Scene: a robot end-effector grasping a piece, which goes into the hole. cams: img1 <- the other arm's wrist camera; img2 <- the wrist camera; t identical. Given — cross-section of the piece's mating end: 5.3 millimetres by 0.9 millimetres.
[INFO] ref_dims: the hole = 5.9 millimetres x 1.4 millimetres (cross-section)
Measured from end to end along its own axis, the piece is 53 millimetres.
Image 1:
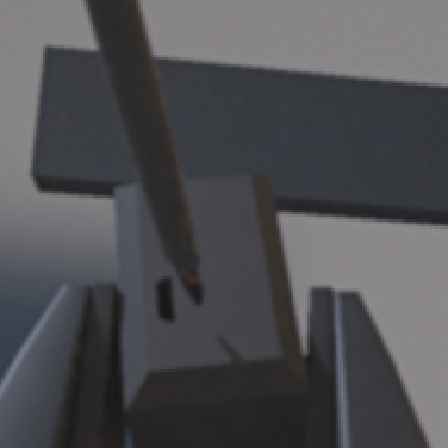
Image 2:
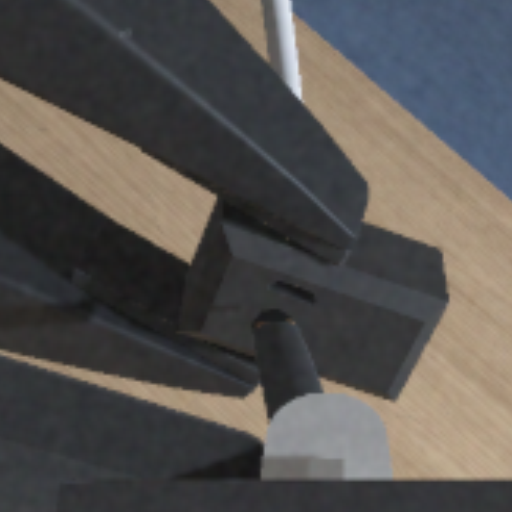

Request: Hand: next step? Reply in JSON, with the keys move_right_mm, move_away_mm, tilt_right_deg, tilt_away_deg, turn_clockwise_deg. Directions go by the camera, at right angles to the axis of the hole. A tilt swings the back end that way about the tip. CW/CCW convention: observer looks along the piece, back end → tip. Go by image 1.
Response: {"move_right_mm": -2.6, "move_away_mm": 1.9, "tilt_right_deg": 7, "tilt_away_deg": -7, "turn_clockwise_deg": 21}
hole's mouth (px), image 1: [165, 299]
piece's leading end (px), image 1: [193, 298]
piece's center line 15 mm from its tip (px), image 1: [156, 164]
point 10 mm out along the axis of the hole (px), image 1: [155, 221]
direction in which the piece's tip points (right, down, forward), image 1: [0.09, 0.70, 0.71]
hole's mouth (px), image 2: [292, 291]
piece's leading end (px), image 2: [270, 311]
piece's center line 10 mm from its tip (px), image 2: [281, 350]
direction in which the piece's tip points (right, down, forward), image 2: [-0.16, -0.53, 0.83]
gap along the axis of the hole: 1.8 mm
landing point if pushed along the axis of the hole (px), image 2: [270, 303]
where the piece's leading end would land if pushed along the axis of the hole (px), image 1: [194, 311]
